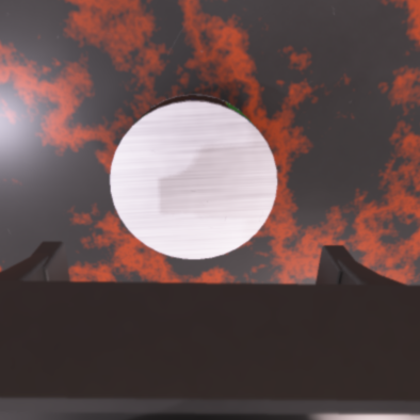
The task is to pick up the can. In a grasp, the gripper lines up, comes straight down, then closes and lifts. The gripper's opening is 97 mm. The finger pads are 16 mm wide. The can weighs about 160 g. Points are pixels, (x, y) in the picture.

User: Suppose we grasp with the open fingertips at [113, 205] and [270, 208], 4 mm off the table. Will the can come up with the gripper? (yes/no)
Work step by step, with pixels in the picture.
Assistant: Way in: clear.
The fingers overlap it by 31 mm from their tips.
Width at the pads: 77 mm
Once gripped, the pads press on it about 20° from head-on.
Weight: about 160 g
Center of mass: [194, 176], 25 mm horizontally from the middle of where it's gripped
The pads can hold that.
Answer: yes
